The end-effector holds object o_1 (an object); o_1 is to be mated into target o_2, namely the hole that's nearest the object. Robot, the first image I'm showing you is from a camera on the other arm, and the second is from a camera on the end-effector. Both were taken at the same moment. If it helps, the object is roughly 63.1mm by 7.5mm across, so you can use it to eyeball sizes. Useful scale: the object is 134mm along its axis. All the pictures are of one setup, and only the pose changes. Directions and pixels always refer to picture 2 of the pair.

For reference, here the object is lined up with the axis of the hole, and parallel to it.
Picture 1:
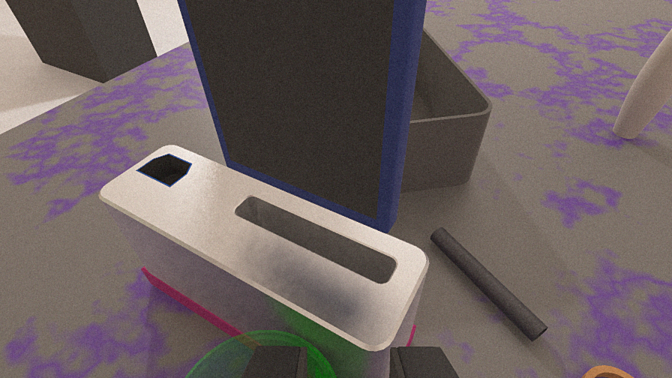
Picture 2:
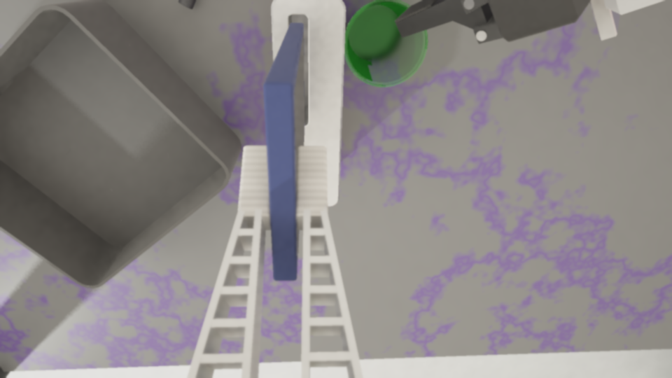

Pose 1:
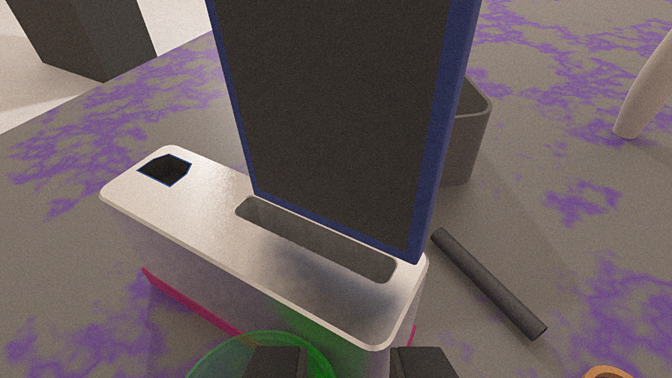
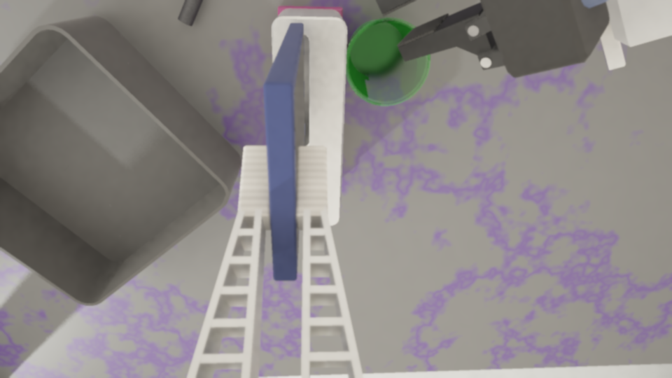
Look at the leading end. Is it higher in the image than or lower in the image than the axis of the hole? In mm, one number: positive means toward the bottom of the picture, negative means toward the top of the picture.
-10
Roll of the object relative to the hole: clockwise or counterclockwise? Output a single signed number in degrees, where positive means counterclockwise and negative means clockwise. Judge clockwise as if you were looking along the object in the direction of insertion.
0.0
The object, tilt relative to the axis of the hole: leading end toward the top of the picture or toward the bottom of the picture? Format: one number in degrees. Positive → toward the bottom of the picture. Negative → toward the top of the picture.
-0.2
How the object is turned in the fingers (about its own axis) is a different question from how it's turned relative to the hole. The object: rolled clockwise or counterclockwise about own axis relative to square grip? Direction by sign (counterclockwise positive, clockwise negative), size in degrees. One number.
0.0
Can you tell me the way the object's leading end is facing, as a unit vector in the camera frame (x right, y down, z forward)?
[-0.04, -0.45, 0.89]

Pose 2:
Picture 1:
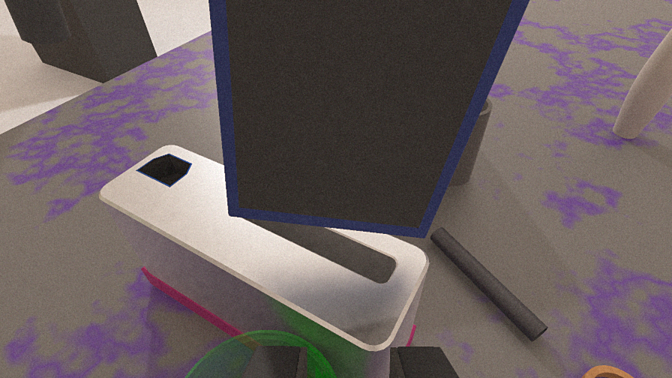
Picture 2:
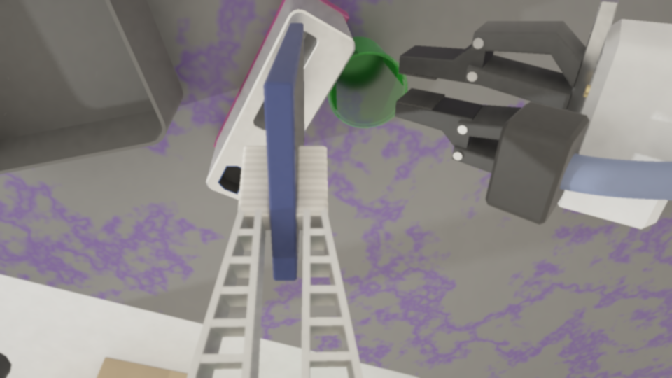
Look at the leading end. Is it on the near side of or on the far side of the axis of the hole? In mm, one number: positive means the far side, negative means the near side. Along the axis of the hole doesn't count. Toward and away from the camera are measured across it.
-8
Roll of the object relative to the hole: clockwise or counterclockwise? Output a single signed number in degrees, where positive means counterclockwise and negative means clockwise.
+28.6
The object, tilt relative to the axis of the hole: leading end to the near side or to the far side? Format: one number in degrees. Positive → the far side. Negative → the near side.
+8.6
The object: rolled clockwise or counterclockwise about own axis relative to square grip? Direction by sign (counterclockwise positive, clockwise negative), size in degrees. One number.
0.0
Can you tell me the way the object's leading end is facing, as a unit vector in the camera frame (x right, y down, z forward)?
[-0.04, -0.45, 0.89]

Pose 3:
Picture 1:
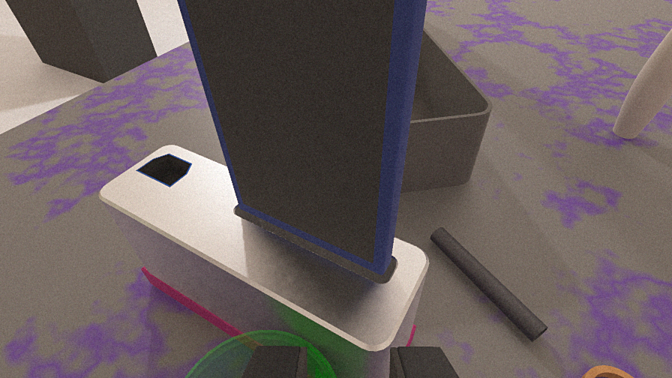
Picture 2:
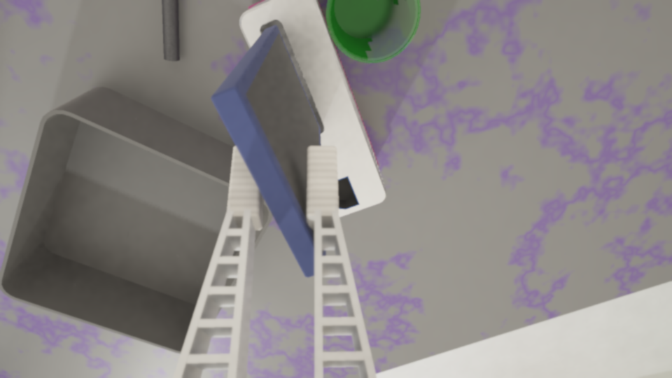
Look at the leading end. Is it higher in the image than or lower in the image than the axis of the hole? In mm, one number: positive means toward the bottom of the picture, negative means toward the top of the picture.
0
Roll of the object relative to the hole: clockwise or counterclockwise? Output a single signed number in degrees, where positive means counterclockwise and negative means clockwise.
0.0
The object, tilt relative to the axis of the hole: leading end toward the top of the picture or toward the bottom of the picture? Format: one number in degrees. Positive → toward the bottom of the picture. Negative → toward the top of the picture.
0.0
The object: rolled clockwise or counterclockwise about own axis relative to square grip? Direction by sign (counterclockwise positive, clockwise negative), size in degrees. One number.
+22.3
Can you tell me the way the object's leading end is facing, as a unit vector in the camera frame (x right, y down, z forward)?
[-0.04, -0.45, 0.89]

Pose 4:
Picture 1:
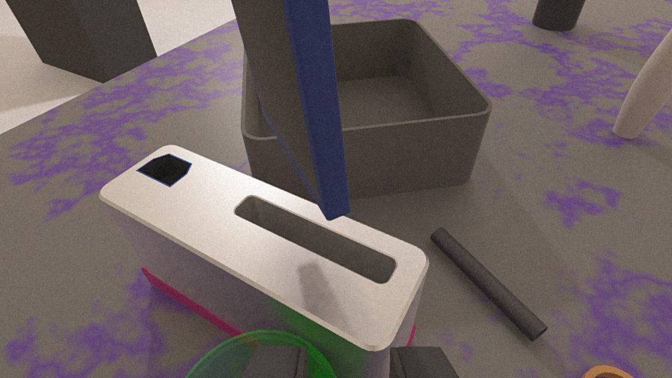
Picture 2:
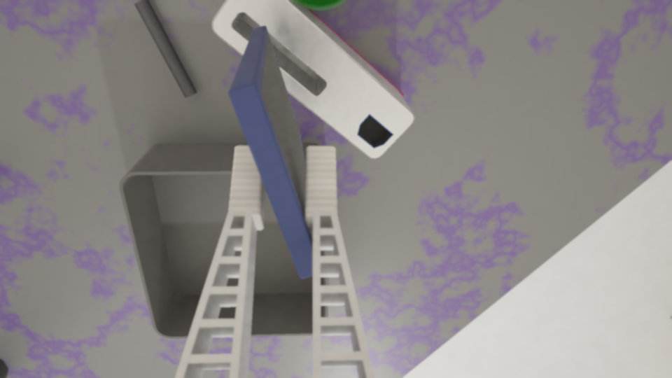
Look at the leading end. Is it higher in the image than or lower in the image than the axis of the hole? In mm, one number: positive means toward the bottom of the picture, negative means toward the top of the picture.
+10
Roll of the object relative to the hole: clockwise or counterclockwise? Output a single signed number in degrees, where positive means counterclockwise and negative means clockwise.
-34.5
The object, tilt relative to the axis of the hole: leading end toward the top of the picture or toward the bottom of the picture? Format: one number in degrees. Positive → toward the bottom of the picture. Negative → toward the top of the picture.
+0.5
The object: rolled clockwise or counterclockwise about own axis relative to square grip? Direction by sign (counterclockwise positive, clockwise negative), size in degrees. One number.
+16.2
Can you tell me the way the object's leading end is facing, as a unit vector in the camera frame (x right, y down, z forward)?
[-0.12, -0.44, 0.89]

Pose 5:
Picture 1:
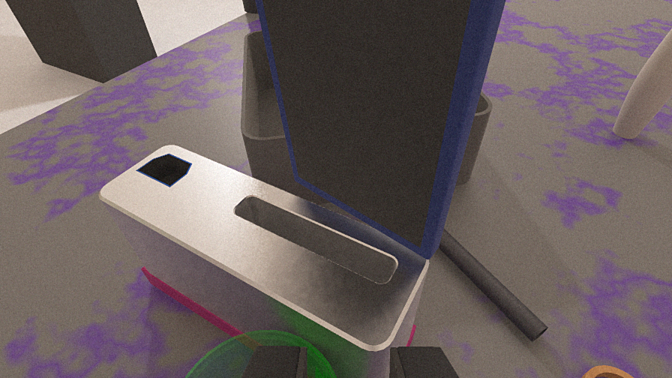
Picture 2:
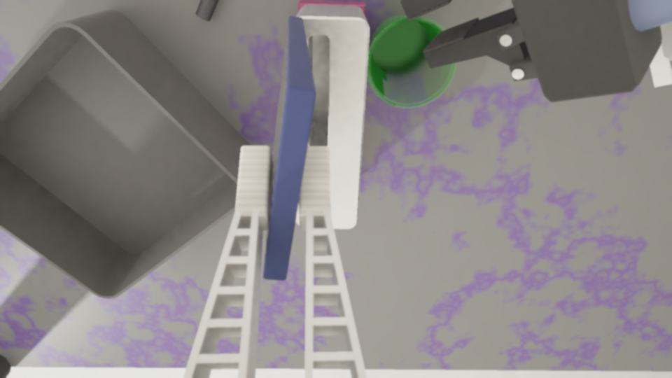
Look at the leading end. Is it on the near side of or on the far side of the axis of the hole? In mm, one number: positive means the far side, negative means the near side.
-8
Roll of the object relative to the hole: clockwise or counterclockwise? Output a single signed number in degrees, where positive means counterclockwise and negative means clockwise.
-8.8
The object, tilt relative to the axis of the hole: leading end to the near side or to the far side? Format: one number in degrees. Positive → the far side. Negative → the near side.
+1.8
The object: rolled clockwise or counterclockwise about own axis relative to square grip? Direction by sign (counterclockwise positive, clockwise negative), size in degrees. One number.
-8.7
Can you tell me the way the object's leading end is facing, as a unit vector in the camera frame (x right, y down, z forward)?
[-0.09, -0.48, 0.87]
